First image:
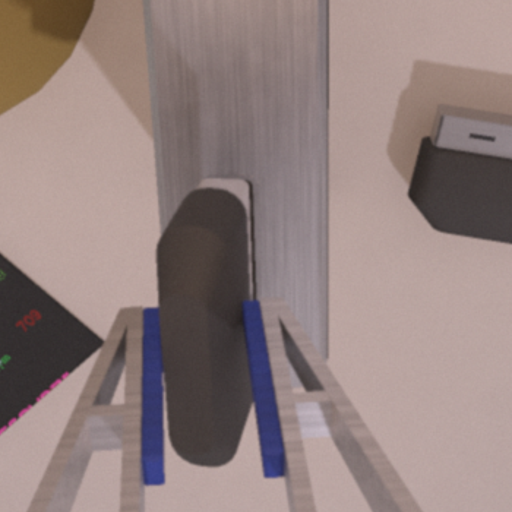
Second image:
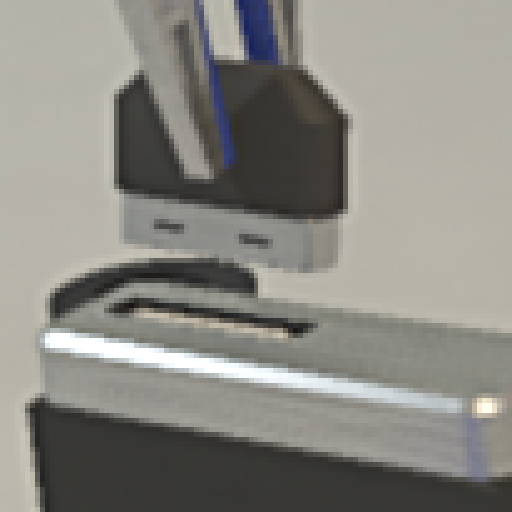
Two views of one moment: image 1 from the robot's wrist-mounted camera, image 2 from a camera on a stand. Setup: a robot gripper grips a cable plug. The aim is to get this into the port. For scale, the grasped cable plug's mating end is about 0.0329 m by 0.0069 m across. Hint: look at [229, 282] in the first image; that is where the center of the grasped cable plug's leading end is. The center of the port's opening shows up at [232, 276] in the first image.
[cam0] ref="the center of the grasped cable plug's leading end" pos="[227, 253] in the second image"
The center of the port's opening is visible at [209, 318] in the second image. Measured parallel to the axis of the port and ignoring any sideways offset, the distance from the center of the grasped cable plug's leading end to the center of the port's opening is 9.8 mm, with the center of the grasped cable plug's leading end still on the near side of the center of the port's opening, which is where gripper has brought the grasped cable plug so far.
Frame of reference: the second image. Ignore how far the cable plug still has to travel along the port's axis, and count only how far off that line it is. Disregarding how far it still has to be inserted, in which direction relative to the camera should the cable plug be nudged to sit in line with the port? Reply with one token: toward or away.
away
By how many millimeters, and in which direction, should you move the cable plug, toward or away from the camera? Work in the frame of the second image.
3 mm away from the camera
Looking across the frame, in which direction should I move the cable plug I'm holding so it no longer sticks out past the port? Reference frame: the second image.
To the left.
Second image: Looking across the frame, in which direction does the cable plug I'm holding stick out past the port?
To the right.
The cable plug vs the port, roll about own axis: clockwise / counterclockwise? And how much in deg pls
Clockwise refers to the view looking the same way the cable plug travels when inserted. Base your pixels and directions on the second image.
0°
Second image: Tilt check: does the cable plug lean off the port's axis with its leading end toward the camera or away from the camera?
Toward
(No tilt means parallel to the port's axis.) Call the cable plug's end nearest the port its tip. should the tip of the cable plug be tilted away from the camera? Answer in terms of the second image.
yes
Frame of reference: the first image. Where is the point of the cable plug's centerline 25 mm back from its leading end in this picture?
[189, 373]
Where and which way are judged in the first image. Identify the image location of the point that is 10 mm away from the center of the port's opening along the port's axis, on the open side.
[229, 309]
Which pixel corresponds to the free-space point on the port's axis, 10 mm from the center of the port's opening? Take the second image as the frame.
[201, 248]
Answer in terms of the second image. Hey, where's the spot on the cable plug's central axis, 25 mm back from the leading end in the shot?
[229, 70]
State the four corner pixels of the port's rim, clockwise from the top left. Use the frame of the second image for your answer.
[100, 312], [132, 296], [323, 324], [291, 341]
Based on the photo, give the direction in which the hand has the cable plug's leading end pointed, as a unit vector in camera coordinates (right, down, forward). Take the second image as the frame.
[0.00, 0.98, 0.19]
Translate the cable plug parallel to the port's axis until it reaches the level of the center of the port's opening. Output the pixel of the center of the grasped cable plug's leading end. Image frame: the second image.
[234, 322]
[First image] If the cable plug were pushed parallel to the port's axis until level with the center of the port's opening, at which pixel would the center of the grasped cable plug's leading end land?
[232, 251]
